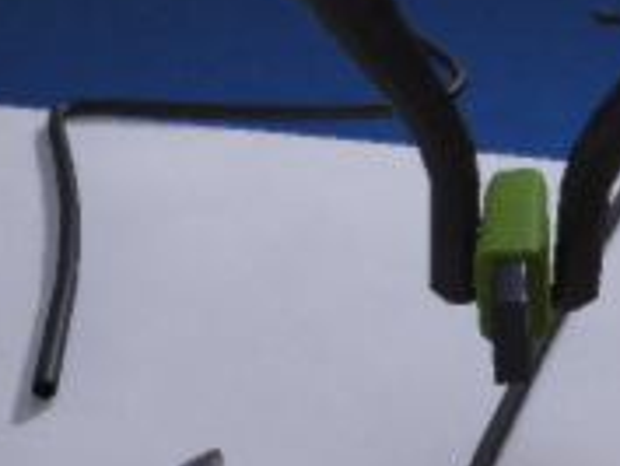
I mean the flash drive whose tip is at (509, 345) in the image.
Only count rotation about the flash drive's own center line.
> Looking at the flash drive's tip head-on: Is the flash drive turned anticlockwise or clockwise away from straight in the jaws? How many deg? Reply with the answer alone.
anticlockwise, 7°
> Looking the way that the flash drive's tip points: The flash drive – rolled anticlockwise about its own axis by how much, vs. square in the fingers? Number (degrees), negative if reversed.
-7
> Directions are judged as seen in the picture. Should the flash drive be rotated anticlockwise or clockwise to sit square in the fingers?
clockwise
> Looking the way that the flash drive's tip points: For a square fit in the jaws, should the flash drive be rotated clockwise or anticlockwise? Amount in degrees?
anticlockwise, 7°
